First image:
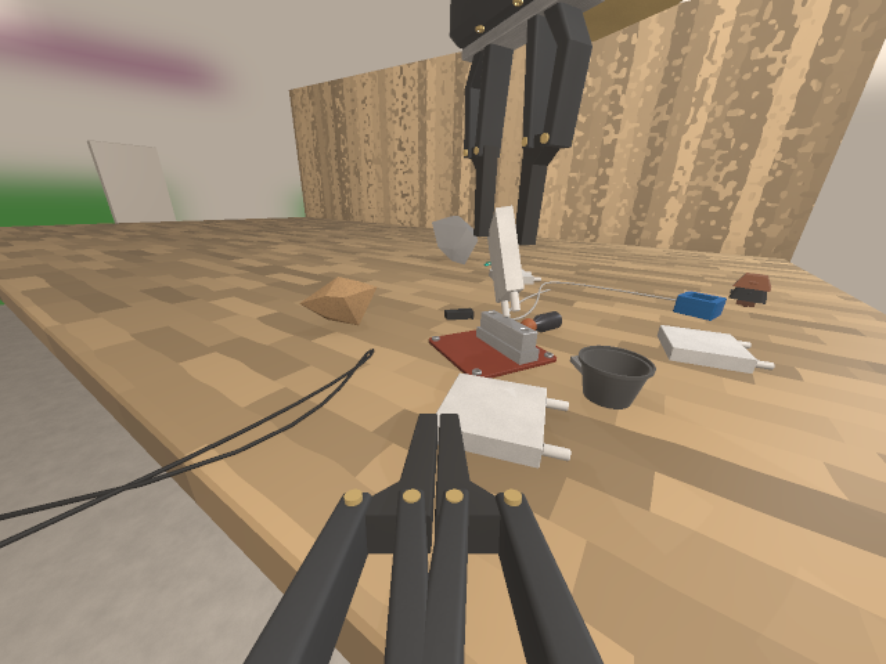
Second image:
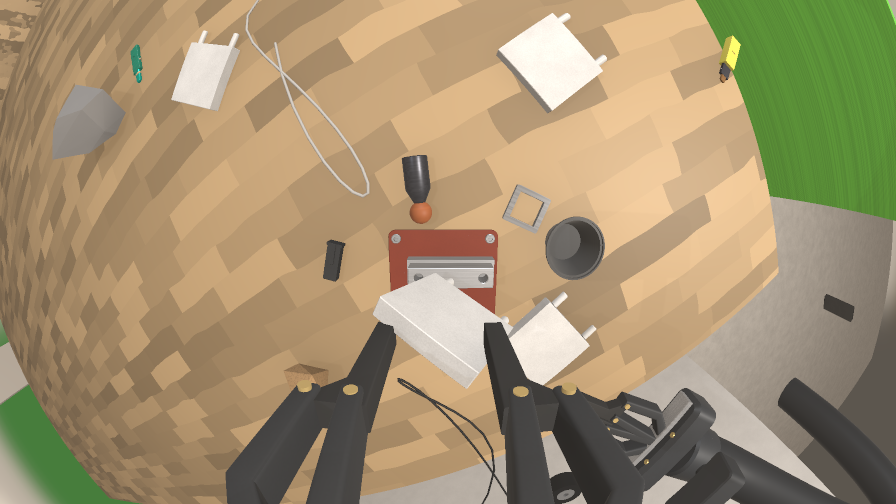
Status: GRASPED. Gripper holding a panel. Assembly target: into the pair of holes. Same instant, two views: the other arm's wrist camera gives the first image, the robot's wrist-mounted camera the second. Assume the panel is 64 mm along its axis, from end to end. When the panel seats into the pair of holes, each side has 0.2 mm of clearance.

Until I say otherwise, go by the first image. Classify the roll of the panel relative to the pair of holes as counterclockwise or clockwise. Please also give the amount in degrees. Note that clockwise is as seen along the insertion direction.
clockwise, 28 deg
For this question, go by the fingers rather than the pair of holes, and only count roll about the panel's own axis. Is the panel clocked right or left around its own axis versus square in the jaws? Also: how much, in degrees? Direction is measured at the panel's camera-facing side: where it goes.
left, 29 deg
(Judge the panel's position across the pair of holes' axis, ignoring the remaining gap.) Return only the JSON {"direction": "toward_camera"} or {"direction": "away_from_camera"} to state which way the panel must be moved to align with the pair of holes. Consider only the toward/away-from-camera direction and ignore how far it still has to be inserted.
{"direction": "away_from_camera"}
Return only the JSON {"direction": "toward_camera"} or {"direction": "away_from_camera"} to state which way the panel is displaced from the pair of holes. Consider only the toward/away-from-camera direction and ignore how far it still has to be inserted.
{"direction": "toward_camera"}
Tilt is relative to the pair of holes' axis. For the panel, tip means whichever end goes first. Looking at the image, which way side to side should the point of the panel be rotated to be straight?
Left
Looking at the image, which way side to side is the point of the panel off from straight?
Right
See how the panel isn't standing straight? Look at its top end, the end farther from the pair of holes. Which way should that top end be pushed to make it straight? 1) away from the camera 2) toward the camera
2
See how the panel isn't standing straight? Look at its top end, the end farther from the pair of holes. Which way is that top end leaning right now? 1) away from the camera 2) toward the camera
1
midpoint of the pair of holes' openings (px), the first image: (507, 320)
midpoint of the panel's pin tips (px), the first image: (510, 314)
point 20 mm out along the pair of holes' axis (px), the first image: (510, 294)
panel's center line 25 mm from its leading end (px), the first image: (506, 278)
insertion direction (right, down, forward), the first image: [-0.03, 0.92, 0.39]
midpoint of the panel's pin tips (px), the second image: (477, 300)
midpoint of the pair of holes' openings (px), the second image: (450, 278)
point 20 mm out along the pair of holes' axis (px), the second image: (451, 289)
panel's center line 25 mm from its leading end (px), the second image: (459, 314)
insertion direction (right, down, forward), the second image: [0.00, -0.22, 0.97]
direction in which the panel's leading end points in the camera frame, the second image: [0.44, -0.15, 0.89]
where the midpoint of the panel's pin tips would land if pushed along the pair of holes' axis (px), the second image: (475, 294)
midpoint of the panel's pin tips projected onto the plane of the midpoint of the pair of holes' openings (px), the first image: (509, 329)
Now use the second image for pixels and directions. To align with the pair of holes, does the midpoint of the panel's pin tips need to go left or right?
left
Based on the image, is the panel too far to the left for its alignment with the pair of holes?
No
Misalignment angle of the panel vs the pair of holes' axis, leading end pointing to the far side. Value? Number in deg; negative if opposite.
8
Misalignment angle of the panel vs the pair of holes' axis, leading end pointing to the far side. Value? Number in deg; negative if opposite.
8
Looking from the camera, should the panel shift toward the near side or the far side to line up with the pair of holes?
Near side
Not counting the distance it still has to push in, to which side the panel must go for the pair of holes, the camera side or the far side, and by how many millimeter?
To the camera side, 12.1 mm.
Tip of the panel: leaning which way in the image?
Right
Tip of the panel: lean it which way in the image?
Left
